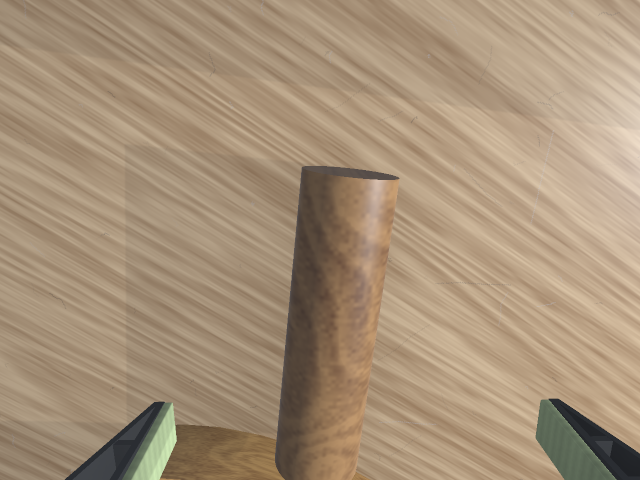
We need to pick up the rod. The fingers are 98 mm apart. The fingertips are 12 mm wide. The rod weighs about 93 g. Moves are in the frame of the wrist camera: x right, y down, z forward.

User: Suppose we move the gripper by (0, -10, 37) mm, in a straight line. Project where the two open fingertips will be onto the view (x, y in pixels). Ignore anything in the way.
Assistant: (209, 350) and (484, 348)

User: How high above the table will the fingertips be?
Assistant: 51 mm

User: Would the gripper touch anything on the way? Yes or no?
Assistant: No

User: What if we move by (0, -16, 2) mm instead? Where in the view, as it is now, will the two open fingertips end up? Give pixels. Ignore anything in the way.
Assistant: (177, 361) and (534, 359)
